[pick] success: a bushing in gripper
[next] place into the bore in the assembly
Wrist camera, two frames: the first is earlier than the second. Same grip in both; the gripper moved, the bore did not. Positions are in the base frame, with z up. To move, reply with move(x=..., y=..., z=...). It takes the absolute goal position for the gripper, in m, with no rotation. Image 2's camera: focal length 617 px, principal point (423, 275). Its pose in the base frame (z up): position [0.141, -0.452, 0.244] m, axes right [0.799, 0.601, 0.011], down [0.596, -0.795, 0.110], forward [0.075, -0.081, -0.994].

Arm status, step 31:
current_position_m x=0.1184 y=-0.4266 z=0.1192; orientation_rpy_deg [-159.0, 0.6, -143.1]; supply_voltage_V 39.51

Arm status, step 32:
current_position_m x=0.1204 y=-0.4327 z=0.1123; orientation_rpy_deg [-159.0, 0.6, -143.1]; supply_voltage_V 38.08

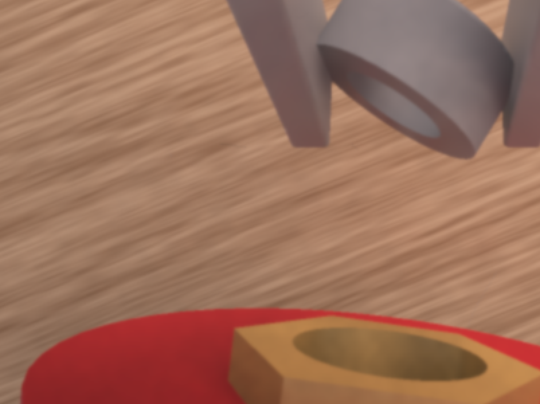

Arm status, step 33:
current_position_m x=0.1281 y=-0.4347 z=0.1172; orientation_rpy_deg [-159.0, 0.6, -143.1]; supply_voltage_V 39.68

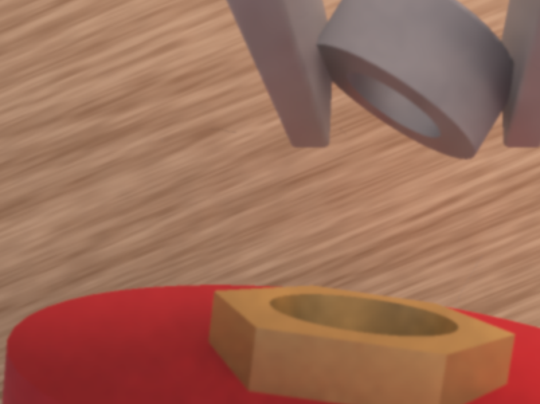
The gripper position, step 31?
x=0.1184 y=-0.4266 z=0.1192
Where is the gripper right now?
x=0.1281 y=-0.4347 z=0.1172
